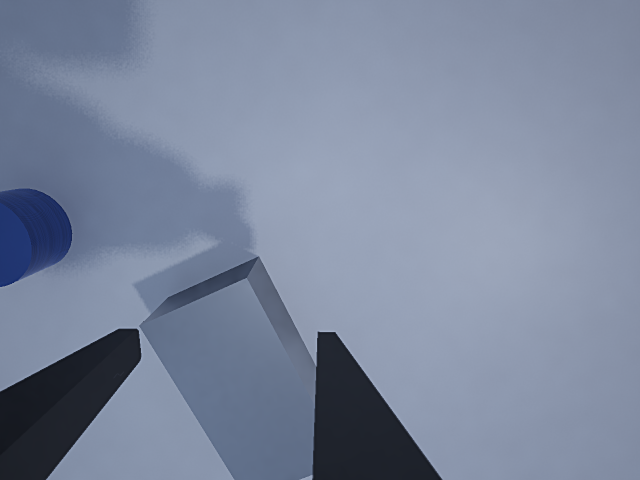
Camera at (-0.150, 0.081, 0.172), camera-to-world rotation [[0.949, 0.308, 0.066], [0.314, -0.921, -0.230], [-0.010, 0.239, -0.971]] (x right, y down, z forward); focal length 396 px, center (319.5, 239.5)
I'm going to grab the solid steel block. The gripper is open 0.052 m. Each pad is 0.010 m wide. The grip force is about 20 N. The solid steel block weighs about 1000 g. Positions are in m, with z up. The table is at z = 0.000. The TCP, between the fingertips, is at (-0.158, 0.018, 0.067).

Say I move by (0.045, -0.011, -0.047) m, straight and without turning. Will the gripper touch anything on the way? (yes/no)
yes
